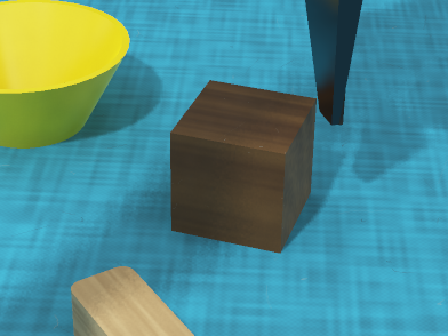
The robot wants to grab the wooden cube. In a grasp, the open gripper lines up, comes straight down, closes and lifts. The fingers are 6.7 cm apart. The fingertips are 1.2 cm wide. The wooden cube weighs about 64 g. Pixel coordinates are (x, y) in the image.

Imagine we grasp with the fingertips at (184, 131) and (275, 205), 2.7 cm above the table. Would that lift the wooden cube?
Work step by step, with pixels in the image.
Way in: clear.
The fingers overlap it by 2.0 cm from their tips.
Width at the pads: 6.0 cm
Once gripped, the pads press on it about 25° from head-on.
Weight: about 64 g
Center of mass: (244, 164), 1.1 cm horizontally from the middle of where it's gripped
The pads can hold that.
Answer: Yes
